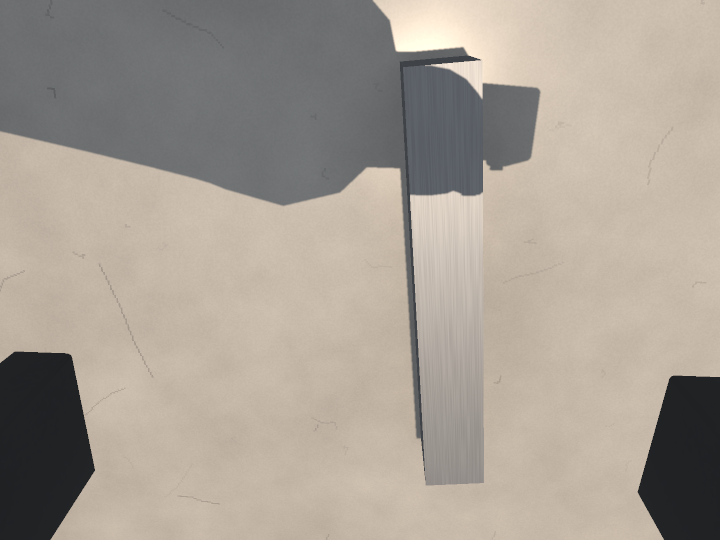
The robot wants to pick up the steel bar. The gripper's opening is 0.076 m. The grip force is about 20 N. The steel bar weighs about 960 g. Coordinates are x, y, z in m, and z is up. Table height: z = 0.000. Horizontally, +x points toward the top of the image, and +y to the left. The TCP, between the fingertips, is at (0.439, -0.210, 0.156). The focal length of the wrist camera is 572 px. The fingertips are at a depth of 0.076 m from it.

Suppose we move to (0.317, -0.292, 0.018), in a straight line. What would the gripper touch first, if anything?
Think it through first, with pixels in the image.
Path of the gripper's tip: (365, 426) to (561, 455)
Height above the table: 0.156 m to 0.018 m
After 0.185 m, a finger hits the steel bar at (459, 470).
Answer: The steel bar

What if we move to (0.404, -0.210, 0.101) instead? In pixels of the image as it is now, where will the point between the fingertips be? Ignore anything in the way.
(369, 397)

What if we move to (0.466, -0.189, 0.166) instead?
(152, 275)
